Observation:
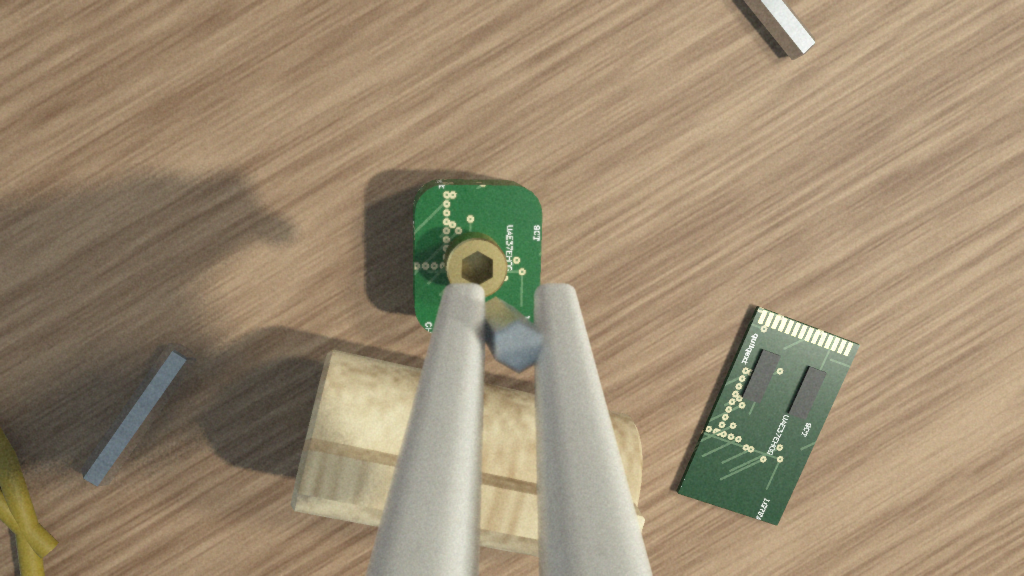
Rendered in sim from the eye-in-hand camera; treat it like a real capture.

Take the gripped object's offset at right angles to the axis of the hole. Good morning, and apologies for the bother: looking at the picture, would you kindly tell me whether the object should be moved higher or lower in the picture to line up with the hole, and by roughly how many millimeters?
Higher, by 3 mm
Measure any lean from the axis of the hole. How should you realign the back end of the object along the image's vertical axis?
Tilt it down
